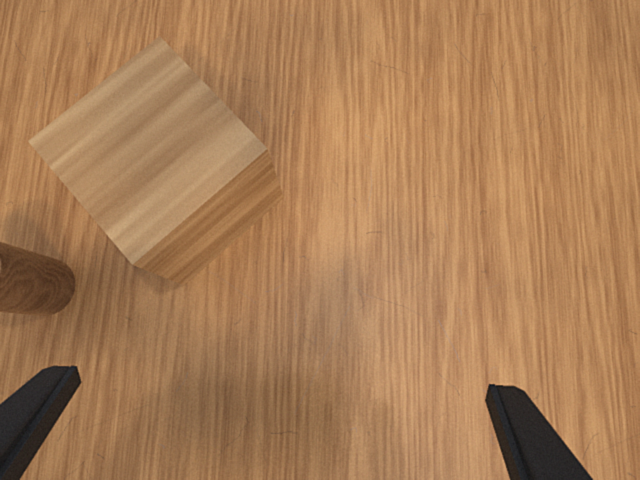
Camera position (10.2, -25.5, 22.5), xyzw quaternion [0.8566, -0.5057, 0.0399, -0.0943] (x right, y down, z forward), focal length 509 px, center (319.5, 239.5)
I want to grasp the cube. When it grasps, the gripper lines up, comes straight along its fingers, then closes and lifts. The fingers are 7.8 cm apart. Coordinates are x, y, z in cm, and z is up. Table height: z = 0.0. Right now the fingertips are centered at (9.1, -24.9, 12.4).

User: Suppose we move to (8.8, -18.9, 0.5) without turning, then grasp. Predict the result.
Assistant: The fingers miss it, and close on air.
